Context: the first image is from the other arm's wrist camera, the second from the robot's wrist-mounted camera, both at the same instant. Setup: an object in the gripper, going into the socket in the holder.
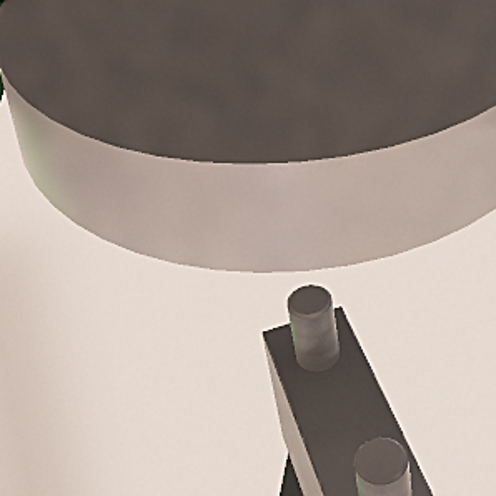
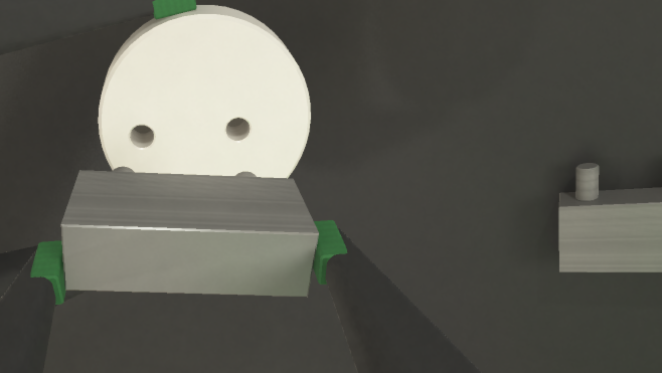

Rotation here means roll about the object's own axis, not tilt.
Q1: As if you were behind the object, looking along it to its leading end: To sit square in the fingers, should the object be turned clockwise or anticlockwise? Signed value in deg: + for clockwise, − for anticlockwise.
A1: -7

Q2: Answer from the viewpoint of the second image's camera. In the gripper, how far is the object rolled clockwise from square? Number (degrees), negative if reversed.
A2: 7

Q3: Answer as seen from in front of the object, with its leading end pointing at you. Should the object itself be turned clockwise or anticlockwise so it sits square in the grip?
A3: clockwise
